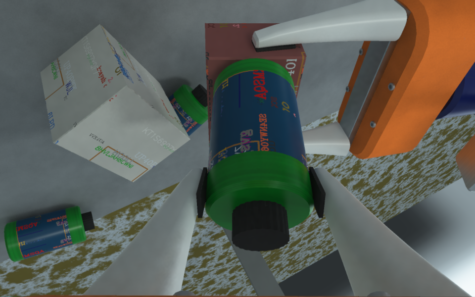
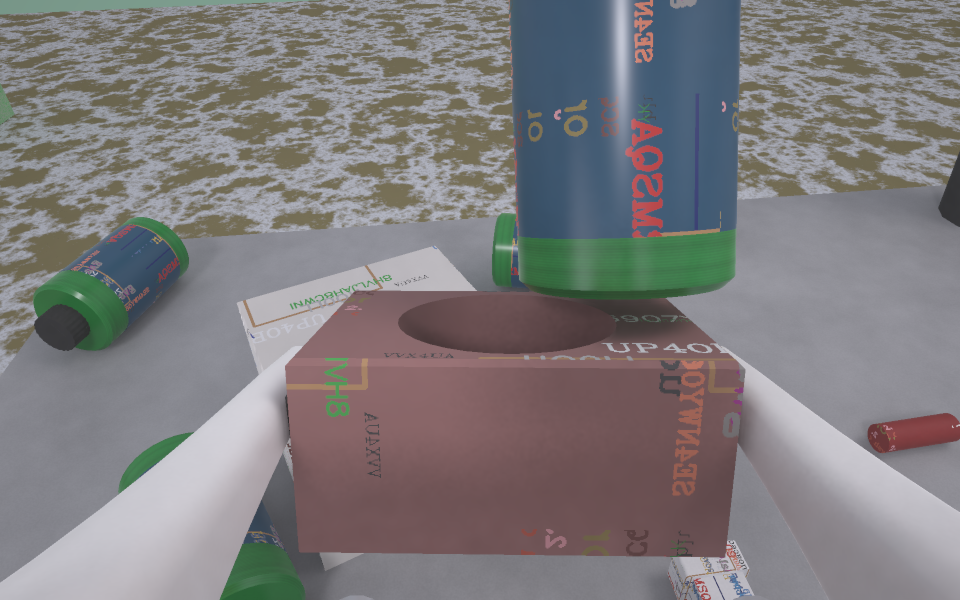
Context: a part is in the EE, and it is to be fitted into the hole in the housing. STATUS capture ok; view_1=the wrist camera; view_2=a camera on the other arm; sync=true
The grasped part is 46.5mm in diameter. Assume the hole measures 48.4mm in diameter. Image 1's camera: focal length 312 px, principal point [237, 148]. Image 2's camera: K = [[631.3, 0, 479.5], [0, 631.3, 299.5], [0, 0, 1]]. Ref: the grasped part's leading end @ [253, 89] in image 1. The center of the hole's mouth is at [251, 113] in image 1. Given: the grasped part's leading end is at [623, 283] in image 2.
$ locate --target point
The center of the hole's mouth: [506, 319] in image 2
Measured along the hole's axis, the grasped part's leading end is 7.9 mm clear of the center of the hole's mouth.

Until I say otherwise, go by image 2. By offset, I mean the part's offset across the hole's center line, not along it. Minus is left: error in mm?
26 mm
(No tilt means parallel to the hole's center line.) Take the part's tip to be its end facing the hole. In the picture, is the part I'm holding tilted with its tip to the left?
No
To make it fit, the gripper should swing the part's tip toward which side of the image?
Left
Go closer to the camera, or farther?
Closer.
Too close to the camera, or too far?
Too far.
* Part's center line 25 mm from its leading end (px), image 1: [255, 121]
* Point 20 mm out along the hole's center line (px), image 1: [255, 135]
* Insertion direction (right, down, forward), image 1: [-0.08, -0.75, 0.66]
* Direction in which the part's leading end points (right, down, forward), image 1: [0.00, -0.78, 0.62]
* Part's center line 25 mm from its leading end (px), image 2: [622, 169]
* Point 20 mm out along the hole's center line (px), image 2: [507, 230]
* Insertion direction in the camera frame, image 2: [0.00, 0.97, 0.24]
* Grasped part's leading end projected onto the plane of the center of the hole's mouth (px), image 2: [621, 317]
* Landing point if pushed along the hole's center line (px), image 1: [252, 81]
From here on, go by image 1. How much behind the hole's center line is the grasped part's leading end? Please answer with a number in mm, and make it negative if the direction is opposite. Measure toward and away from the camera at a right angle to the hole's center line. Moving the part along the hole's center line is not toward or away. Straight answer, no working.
-26
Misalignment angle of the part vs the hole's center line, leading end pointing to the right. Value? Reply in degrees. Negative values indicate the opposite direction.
+5
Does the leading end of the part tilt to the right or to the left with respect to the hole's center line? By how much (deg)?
5° right
